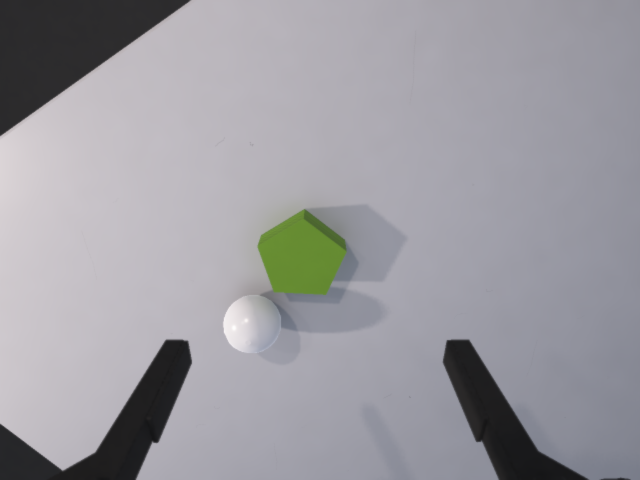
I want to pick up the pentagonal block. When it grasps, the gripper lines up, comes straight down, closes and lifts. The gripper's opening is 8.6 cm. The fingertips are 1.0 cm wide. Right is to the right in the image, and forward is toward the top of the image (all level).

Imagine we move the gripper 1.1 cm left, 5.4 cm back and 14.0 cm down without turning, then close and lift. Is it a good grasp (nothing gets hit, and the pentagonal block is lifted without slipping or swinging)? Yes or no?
Yes
